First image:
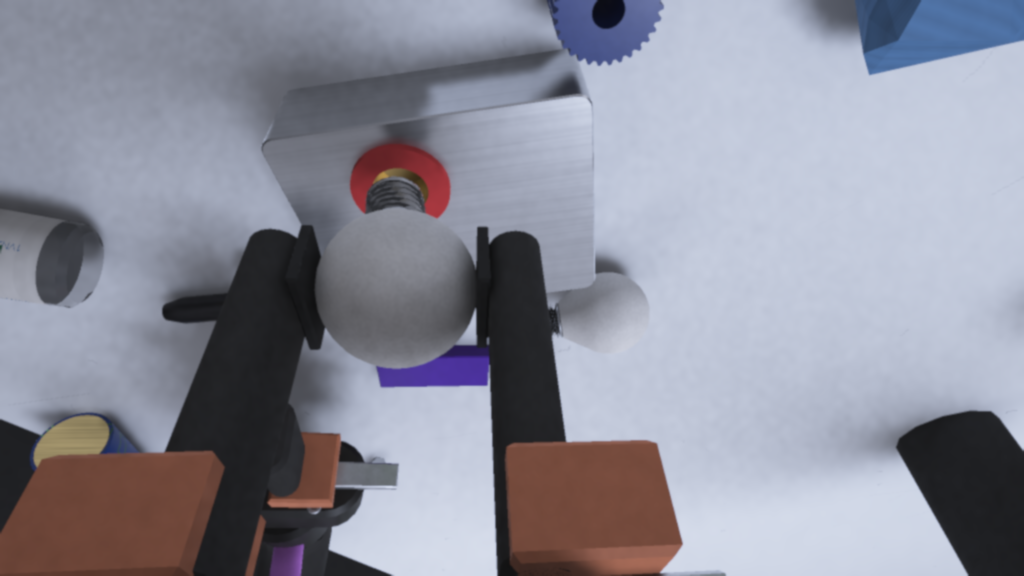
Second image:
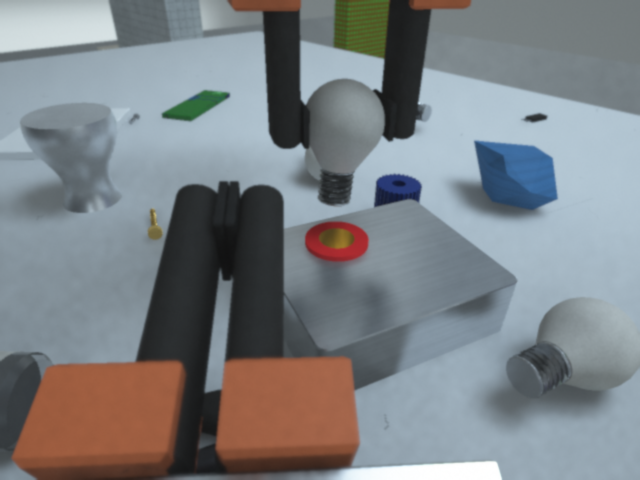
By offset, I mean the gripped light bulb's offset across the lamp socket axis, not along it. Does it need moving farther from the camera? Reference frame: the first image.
Yes.
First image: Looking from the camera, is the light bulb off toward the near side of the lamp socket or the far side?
Near side
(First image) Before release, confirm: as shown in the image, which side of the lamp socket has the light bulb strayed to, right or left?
Left
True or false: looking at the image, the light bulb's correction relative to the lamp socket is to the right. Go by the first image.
True
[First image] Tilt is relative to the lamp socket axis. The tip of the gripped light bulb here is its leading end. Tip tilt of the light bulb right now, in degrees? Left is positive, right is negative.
+5°
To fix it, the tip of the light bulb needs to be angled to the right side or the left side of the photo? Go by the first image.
It needs to be angled to the right side.
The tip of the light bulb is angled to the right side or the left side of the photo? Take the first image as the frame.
It is angled to the left side.
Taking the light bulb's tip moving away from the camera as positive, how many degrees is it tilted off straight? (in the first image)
7°
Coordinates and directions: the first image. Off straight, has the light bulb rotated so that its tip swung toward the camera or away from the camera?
Away from the camera
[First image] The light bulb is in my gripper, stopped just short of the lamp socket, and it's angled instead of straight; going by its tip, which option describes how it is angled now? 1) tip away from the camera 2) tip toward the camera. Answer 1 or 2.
1
